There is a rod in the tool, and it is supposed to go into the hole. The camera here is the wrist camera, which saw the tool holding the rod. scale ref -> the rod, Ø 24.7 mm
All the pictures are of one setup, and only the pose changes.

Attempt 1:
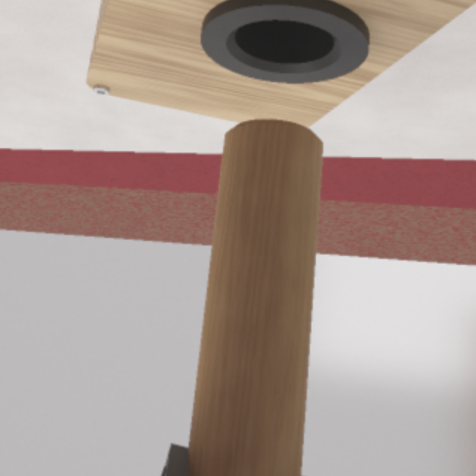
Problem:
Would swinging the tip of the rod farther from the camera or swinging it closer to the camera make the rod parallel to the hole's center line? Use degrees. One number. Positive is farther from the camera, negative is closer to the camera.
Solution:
0

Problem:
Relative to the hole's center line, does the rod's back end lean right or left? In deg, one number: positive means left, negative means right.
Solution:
0

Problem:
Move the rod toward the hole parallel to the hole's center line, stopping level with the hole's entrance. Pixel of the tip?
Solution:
[281, 54]

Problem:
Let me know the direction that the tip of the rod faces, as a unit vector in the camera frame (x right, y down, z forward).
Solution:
[0.11, -0.94, 0.32]

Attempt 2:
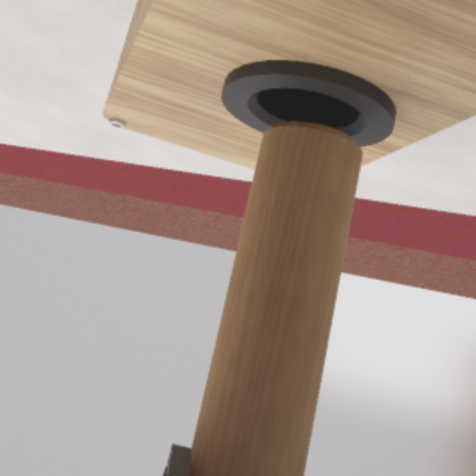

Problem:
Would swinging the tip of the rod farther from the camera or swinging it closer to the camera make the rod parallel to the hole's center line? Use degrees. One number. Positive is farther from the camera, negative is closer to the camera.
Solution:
2

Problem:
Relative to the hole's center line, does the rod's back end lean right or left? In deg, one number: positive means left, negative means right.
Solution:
0

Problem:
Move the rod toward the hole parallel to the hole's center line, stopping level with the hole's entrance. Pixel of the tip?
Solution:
[317, 118]

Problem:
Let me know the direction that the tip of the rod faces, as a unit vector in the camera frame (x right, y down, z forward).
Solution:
[0.23, -0.93, 0.28]

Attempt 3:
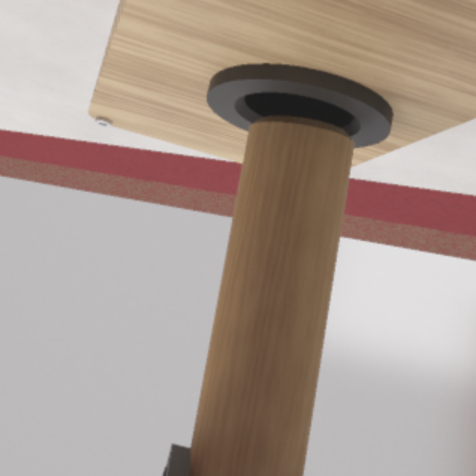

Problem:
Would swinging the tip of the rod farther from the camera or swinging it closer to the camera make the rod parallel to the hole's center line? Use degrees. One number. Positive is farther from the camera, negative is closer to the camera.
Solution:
6

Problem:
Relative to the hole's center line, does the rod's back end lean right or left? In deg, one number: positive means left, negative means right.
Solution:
-1

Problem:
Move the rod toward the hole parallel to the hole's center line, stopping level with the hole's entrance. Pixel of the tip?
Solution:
[303, 122]

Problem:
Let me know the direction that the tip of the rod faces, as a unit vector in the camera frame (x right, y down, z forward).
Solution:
[0.19, -0.97, 0.18]

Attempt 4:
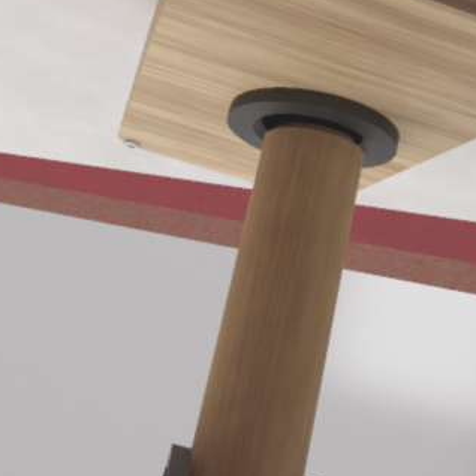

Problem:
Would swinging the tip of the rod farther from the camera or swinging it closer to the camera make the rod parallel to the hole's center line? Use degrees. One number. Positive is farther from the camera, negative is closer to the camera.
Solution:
1

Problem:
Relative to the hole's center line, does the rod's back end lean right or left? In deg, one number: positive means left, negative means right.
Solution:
0

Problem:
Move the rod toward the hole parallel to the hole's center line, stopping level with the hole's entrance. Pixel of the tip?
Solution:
[315, 136]

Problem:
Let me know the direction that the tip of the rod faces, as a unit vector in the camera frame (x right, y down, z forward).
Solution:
[0.24, -0.93, 0.29]

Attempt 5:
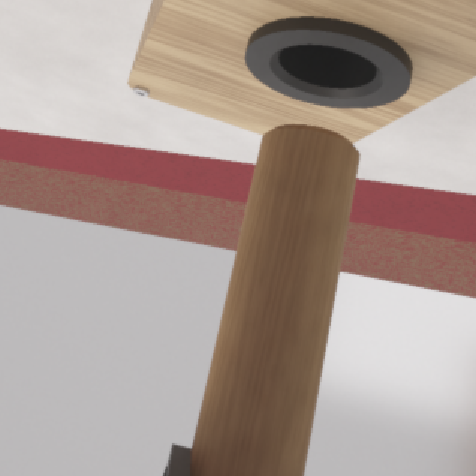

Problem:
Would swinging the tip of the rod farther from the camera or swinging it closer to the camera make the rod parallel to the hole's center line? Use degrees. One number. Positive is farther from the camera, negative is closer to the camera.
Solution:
0

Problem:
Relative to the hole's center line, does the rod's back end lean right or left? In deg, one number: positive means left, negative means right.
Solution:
0

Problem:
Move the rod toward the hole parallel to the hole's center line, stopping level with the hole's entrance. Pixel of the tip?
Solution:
[325, 73]

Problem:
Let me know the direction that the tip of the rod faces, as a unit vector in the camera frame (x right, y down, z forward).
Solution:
[0.23, -0.92, 0.32]

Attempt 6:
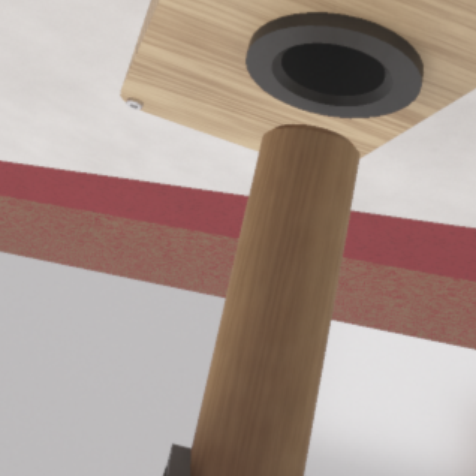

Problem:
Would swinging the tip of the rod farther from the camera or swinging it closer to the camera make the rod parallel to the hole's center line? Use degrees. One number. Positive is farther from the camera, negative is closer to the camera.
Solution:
4

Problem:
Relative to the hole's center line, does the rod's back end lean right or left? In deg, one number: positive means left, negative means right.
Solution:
0

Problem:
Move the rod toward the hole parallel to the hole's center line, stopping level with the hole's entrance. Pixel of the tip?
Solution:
[321, 94]

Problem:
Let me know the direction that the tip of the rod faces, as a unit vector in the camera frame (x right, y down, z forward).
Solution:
[0.23, -0.92, 0.32]

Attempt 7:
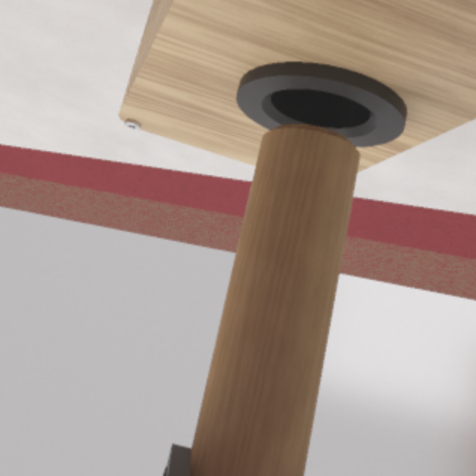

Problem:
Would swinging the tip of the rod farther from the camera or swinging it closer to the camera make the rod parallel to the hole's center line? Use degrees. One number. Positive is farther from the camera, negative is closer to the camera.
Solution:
0

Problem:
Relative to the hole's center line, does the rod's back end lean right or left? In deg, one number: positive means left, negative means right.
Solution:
0

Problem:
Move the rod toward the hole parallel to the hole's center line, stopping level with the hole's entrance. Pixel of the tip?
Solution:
[317, 114]

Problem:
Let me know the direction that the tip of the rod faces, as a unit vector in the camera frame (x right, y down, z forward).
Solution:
[0.23, -0.92, 0.32]
